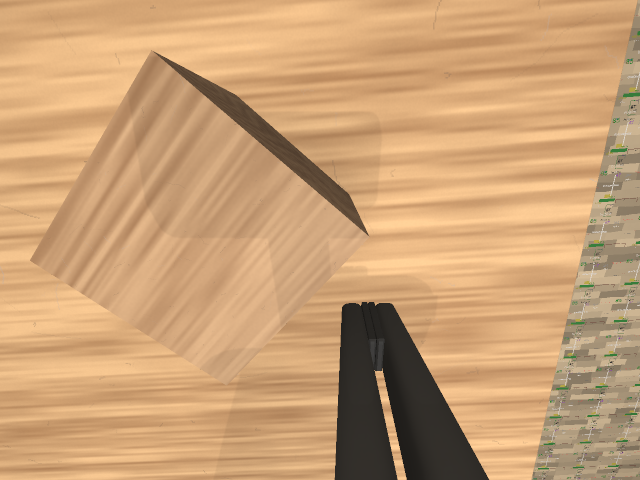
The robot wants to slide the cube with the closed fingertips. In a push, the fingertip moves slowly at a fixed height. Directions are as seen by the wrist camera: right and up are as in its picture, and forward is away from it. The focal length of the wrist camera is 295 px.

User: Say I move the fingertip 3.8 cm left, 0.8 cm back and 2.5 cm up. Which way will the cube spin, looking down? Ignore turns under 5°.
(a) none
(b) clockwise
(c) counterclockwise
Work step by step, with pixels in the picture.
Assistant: The push goes from (367, 316) to (253, 245).
In the picture, it goes mostly left.
The center of mass is at (232, 218). Projected to the push's height, it's at (222, 226).
The push's line passes through the center of mass.
Pushing left, through the center of mass, slides it with almost no turn.
Answer: a
